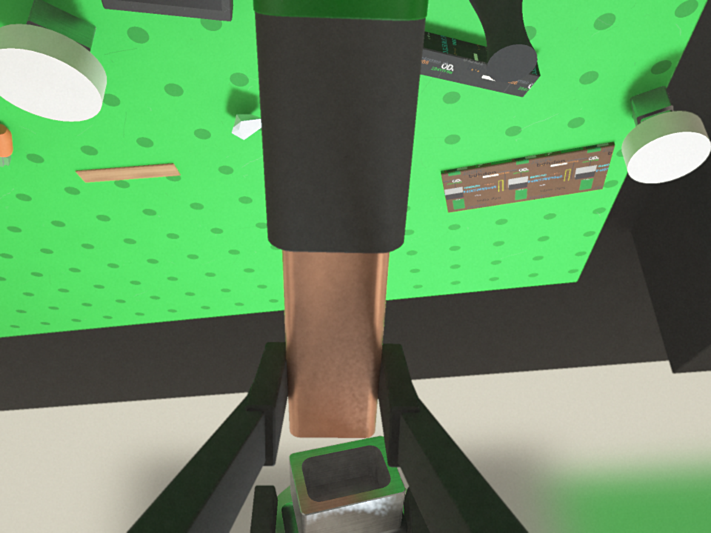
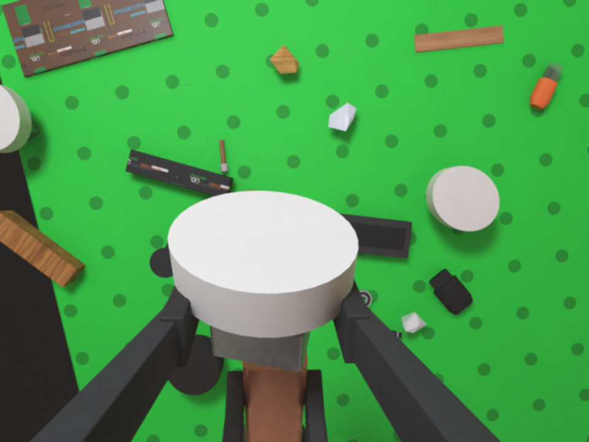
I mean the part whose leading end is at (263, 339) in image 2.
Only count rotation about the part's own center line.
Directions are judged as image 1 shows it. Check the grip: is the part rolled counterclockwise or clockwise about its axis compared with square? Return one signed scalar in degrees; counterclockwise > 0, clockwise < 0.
14

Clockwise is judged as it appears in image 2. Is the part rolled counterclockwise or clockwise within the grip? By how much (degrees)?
14° clockwise

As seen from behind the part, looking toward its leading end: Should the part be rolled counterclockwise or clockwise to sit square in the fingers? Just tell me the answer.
counterclockwise

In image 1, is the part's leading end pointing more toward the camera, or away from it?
toward

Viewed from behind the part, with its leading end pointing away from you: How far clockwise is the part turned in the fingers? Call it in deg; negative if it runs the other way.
14
